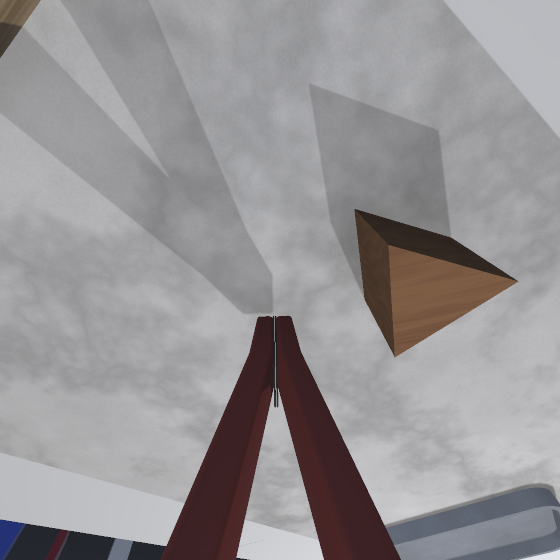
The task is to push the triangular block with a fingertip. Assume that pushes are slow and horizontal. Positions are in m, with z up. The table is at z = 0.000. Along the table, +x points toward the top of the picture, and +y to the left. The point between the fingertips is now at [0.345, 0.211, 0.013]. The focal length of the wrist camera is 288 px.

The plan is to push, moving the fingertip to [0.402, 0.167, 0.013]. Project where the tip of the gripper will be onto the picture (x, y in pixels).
[411, 195]

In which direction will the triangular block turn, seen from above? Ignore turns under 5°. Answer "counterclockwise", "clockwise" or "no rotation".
clockwise
